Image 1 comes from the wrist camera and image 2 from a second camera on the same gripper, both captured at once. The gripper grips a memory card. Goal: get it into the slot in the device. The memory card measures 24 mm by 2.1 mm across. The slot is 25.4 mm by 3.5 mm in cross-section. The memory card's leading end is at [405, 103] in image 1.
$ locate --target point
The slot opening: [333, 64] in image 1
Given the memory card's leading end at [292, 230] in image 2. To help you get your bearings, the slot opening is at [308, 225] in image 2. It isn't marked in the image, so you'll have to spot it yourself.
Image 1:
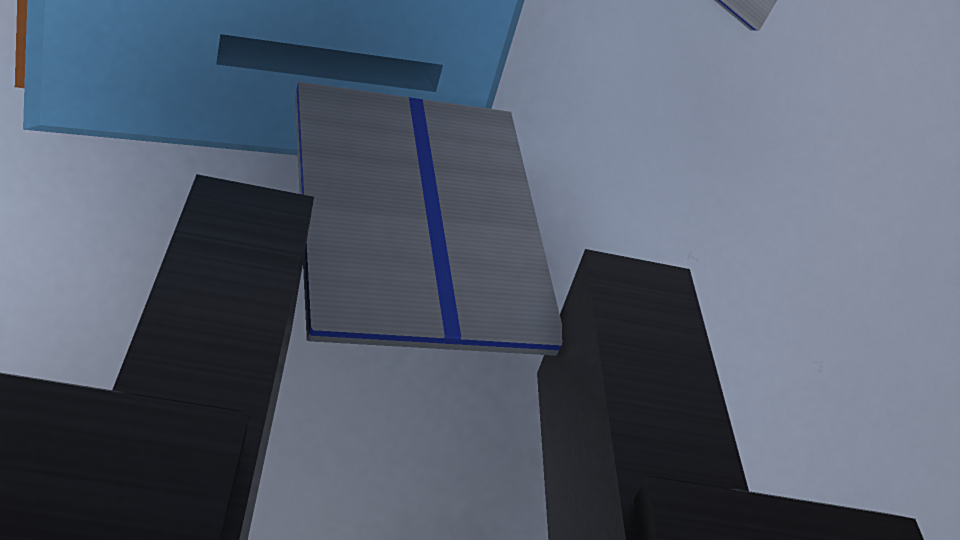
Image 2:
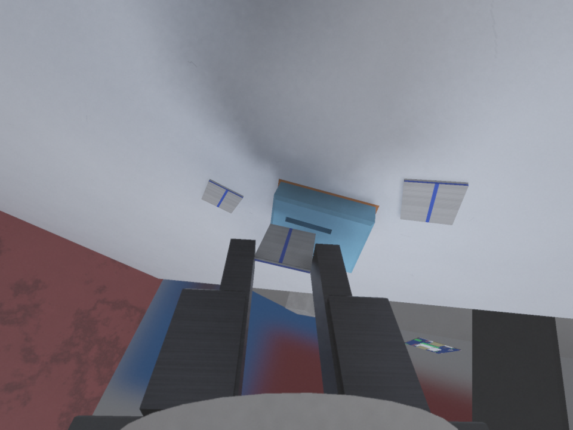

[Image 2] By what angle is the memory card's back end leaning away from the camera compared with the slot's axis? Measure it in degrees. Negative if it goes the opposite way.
-16
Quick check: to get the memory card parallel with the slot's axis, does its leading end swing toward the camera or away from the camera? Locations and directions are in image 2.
Toward
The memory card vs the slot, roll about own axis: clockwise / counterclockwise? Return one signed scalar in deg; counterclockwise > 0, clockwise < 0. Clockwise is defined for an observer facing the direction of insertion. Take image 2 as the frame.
1
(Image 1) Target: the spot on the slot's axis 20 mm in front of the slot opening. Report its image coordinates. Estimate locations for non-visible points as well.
[372, 152]
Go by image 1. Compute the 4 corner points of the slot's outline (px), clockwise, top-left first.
[220, 34], [443, 64], [435, 92], [216, 64]
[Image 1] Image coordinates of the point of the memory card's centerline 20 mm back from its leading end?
[426, 242]
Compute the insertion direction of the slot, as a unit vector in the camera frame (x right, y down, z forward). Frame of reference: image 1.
[-0.30, -0.58, 0.76]
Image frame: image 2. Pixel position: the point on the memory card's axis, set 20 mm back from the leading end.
[286, 250]
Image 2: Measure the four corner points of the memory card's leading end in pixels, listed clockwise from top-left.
[270, 223], [315, 233], [314, 237], [269, 226]
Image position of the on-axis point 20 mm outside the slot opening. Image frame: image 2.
[299, 252]
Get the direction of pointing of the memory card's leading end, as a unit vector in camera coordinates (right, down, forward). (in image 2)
[0.16, -0.40, 0.90]
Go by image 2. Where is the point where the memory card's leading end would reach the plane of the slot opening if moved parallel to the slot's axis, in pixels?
[295, 221]
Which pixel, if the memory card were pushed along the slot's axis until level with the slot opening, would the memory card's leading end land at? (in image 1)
[391, 74]
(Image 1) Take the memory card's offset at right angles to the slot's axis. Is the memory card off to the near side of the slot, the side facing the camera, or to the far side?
far
